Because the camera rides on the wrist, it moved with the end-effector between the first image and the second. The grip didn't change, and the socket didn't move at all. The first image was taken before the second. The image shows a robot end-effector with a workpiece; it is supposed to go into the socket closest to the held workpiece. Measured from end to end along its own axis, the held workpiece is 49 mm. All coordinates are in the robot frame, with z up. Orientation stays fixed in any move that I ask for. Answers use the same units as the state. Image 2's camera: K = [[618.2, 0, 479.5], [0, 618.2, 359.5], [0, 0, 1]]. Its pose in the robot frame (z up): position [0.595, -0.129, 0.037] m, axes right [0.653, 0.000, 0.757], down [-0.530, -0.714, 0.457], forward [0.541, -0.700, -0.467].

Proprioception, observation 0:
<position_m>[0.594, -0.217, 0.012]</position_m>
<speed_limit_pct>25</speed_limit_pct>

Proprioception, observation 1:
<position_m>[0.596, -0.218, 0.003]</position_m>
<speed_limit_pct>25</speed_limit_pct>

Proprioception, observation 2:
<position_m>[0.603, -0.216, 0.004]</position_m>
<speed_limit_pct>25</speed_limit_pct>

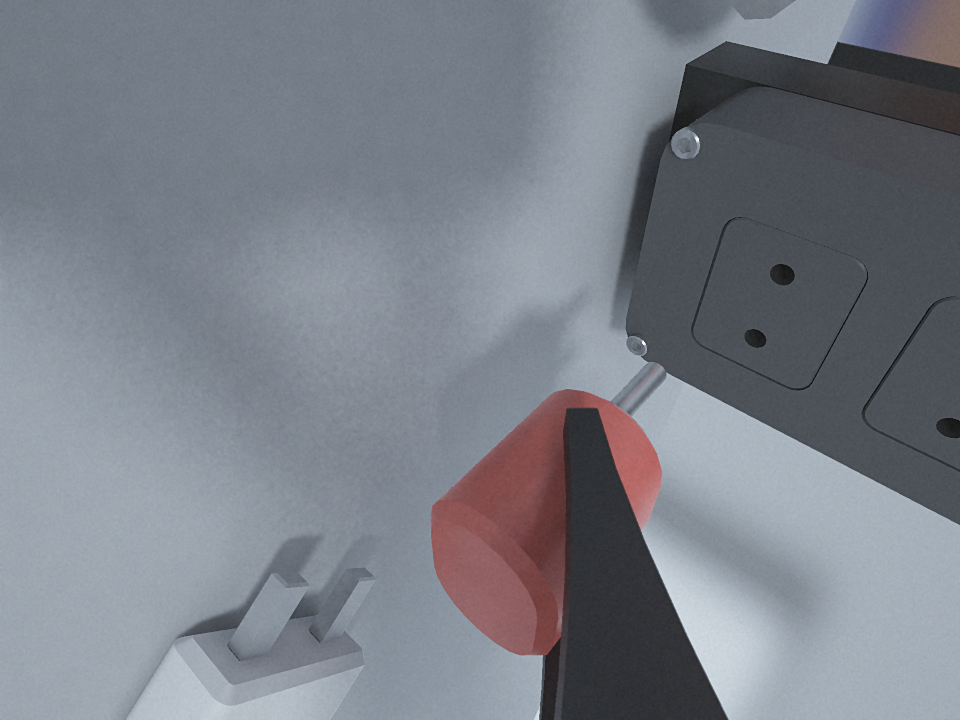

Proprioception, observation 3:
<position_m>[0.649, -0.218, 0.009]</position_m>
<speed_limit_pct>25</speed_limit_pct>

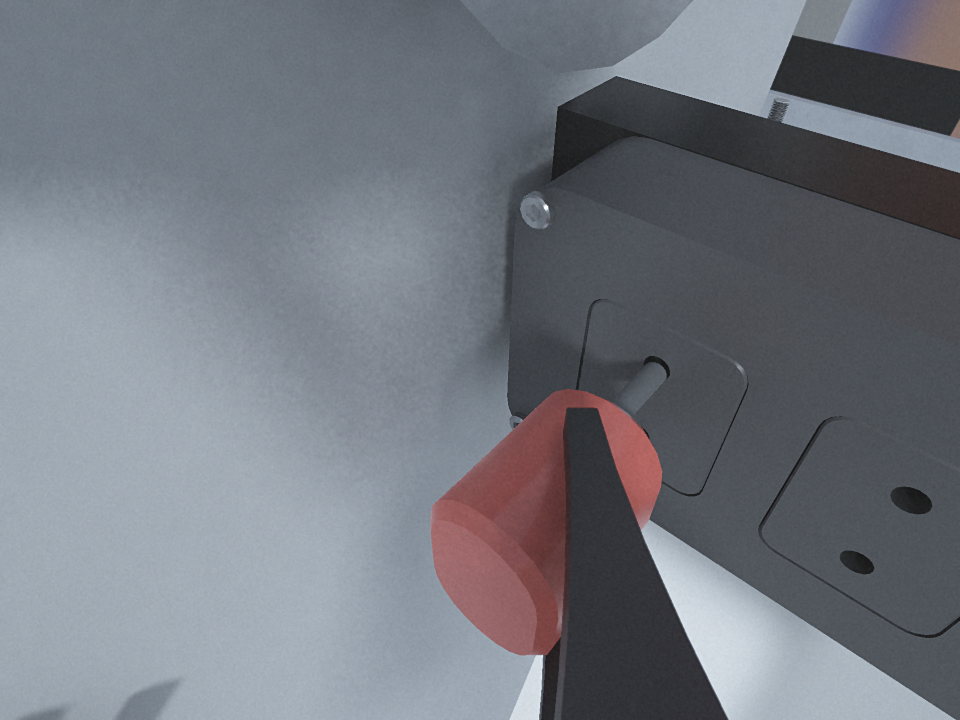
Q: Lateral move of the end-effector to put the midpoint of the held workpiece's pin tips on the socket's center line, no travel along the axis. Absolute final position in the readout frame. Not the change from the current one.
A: [0.649, -0.218, 0.009]

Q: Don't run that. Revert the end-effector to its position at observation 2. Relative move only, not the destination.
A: [-0.046, 0.002, -0.005]
